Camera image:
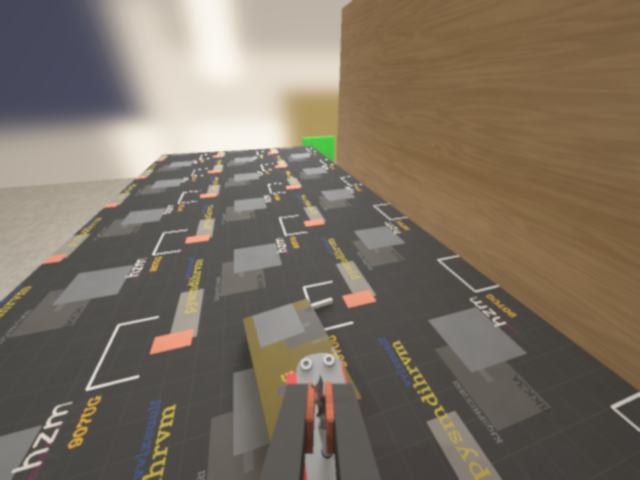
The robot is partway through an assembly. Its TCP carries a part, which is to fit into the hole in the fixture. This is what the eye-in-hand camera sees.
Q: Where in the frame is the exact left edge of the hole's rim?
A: (321, 450)
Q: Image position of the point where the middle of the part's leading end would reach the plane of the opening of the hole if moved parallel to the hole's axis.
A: (327, 451)
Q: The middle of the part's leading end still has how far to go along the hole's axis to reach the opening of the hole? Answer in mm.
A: 0.3 mm
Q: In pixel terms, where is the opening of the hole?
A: (327, 451)
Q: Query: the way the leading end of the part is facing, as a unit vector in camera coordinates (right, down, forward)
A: [0.07, 0.84, 0.54]
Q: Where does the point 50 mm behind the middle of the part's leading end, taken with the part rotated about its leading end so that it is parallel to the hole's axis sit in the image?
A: (330, 382)
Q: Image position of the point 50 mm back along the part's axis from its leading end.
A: (317, 386)
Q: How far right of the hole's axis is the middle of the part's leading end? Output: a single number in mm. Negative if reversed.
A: 0.0
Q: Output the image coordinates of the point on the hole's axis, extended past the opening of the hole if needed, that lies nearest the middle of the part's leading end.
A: (327, 450)
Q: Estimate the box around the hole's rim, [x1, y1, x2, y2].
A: [321, 443, 333, 459]
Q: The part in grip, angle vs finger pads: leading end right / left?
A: right
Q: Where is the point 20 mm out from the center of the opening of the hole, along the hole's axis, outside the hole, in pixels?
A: (328, 428)
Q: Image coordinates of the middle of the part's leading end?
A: (327, 451)
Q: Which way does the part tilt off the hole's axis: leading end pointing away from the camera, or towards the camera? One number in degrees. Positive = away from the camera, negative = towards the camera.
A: 1
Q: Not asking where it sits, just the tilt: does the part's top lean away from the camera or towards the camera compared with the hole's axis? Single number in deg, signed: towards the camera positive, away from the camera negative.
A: 1
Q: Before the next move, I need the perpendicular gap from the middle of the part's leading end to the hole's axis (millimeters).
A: 0.1 mm
